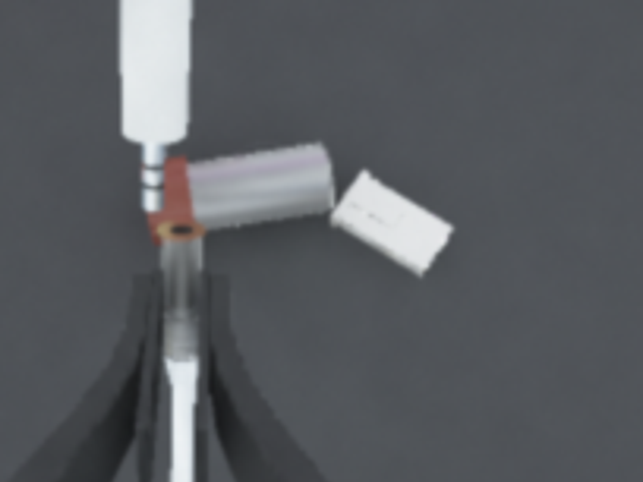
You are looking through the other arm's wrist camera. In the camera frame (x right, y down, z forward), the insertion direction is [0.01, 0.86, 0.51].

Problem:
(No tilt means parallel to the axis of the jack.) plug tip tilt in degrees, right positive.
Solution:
-2
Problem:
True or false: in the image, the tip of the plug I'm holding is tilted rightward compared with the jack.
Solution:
False
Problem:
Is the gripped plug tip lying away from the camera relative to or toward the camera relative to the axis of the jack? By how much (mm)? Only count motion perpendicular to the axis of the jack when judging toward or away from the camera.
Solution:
Away, 8 mm
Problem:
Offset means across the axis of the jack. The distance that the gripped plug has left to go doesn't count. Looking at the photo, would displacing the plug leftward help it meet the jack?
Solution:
No
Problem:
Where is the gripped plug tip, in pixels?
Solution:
(153, 208)
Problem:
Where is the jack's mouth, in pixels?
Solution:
(181, 230)
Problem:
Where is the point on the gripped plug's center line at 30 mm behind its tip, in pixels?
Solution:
(155, 33)
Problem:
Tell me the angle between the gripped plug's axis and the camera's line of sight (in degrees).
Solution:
64°
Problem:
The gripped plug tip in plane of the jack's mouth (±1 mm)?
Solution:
Yes
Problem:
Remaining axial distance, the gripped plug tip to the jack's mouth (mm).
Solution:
0 mm
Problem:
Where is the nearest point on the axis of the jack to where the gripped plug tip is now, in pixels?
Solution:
(181, 229)
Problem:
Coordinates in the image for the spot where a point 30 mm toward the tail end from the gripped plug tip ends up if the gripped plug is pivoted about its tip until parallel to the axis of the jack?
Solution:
(149, 32)
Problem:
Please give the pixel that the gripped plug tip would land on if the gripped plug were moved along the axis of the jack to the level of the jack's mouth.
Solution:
(153, 209)
